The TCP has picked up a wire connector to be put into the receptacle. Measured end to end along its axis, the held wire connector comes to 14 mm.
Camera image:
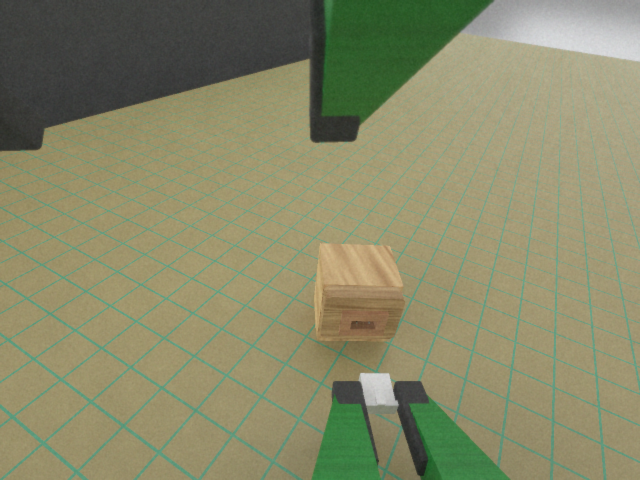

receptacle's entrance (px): [363, 325]
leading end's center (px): [373, 376]
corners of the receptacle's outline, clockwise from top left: [351, 321], [377, 321], [375, 329], [349, 329]
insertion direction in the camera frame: [-0.06, -0.60, 0.80]
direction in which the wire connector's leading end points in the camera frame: [-0.06, -0.60, 0.80]
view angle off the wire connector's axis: 58 degrees
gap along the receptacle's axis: 27.2 mm
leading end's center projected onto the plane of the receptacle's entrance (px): [363, 325]
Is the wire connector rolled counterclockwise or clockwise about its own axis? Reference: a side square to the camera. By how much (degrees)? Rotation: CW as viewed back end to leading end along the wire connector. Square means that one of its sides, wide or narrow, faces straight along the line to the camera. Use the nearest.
clockwise, 16 degrees
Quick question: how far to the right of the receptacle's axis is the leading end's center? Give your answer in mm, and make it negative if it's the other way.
0.0
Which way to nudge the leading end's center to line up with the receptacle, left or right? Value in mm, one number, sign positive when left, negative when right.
0.0
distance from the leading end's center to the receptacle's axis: 0.0 mm
